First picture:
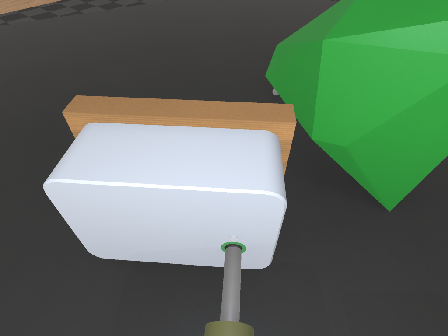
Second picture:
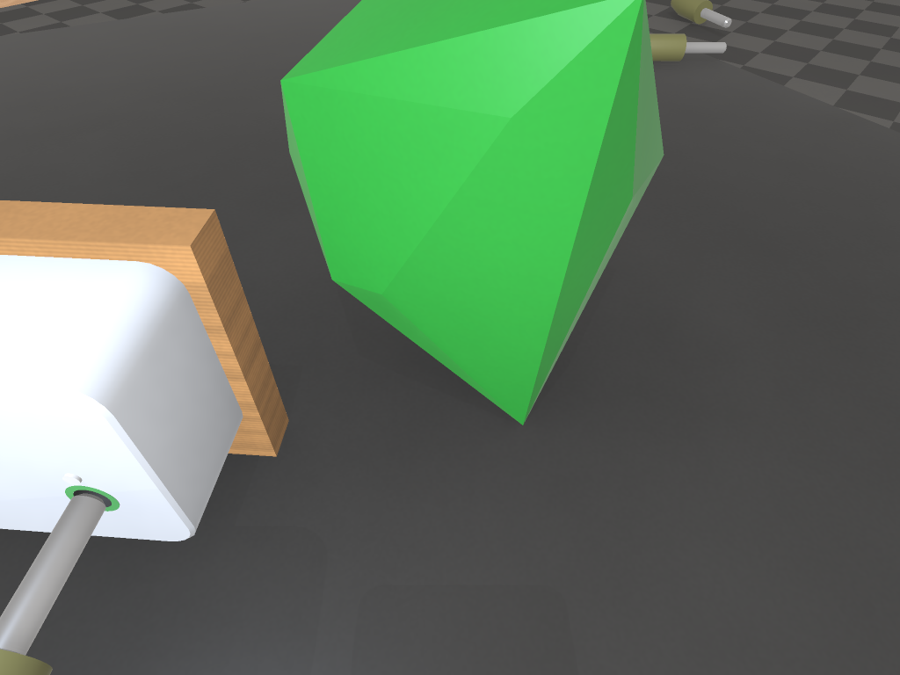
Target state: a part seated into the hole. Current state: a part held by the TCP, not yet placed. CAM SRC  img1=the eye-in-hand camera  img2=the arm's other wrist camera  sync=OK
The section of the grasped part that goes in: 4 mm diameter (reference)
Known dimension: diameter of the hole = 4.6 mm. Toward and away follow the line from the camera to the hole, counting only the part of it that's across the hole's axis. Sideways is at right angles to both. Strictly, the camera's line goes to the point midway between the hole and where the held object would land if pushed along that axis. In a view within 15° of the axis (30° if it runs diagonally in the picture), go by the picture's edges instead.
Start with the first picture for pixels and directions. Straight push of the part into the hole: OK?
Yes. It's lined up and straight, so guide it straight in.
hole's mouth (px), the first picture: (233, 248)
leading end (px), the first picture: (233, 248)
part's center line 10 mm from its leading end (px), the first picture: (231, 288)
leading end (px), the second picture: (91, 499)
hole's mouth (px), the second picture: (92, 498)
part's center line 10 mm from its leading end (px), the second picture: (45, 580)
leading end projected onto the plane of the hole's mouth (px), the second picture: (92, 497)
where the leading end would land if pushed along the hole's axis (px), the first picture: (233, 247)
